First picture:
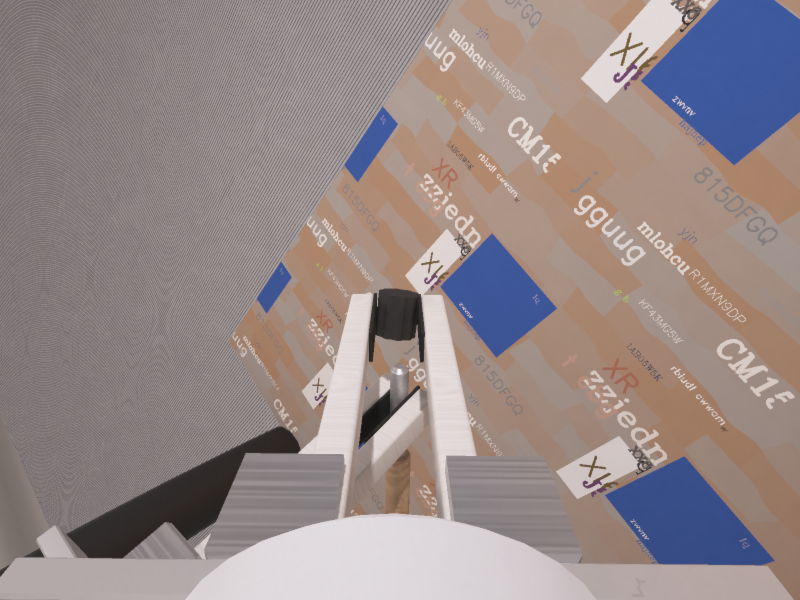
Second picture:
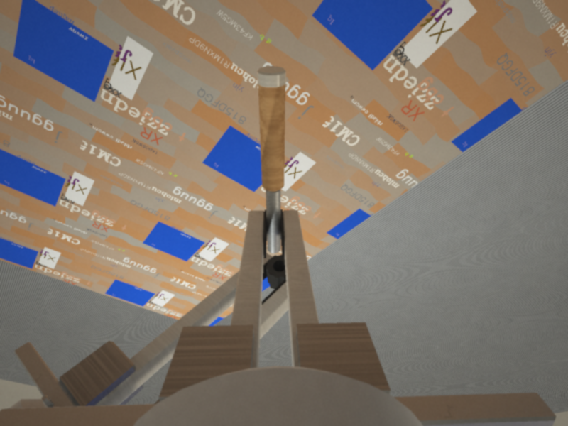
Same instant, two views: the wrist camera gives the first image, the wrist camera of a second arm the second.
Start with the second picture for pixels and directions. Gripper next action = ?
Swing the held dial's rear end 12° towards the camera, pivoting on its leading end. Move the held dial 0.0028 m left. Then slide it straight on.
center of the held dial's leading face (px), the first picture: (394, 334)
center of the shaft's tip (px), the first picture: (399, 366)
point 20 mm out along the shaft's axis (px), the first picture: (400, 314)
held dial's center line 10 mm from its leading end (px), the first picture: (398, 306)
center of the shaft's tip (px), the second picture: (274, 250)
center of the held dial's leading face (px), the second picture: (279, 265)
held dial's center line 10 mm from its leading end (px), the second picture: (280, 275)
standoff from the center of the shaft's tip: 0.0114 m
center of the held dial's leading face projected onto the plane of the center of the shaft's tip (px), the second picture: (279, 250)
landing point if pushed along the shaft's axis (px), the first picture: (394, 363)

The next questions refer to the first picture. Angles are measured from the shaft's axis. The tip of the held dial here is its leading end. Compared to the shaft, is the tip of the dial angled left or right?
Left.
